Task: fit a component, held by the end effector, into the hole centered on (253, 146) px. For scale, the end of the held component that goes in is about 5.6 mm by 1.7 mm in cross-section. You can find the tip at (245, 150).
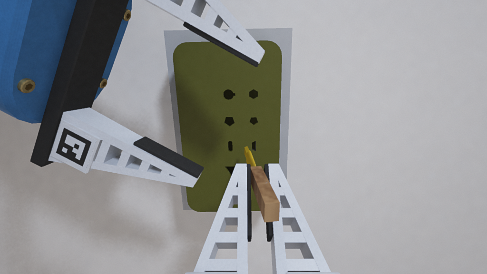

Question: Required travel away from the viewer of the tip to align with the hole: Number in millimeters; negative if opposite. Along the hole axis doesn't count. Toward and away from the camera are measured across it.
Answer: 1.1
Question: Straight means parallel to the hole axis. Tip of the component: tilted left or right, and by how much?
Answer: Left by 8°
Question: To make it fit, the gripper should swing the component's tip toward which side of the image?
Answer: Right
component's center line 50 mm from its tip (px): (265, 196)
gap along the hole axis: 9.7 mm
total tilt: 8°
